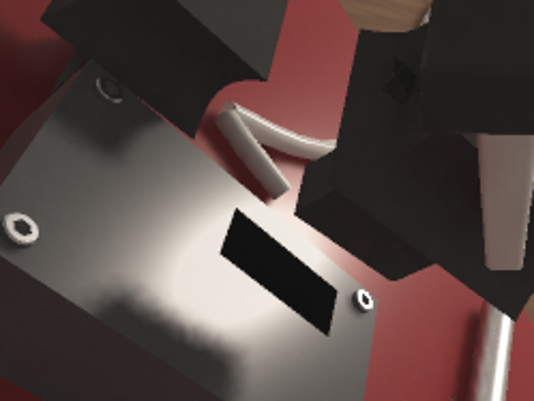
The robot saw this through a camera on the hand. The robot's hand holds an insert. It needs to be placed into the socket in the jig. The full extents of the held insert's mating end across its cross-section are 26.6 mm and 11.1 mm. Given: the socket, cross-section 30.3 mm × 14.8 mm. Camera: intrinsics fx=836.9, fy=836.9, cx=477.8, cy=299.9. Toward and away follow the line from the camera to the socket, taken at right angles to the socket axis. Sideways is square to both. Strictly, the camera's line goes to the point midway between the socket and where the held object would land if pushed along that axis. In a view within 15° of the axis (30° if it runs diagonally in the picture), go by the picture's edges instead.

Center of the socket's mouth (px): (282, 273)
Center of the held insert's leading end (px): (347, 227)
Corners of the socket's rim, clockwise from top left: (235, 207), (337, 290), (328, 337), (219, 253)
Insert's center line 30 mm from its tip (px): (466, 167)
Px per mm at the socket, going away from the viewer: 2.8
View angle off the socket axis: 54°
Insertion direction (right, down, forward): [-0.79, 0.43, 0.44]
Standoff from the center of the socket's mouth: 23.0 mm
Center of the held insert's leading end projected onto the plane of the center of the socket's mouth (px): (268, 279)
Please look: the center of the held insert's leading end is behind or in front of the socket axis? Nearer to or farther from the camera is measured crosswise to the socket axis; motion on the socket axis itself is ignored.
In front
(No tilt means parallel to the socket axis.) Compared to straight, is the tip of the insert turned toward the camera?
No
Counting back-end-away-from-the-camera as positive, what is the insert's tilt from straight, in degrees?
-8 degrees
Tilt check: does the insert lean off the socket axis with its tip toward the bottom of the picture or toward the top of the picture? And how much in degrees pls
Up, 5°
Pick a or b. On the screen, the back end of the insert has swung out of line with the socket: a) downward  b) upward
a
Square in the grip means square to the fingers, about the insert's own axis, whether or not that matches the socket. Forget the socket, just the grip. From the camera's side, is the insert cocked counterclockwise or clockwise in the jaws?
counterclockwise
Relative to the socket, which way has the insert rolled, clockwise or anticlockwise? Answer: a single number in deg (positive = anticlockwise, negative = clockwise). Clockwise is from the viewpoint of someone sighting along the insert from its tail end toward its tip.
8
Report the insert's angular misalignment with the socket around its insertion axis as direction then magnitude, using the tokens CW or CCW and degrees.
CCW 8
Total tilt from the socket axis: 9°
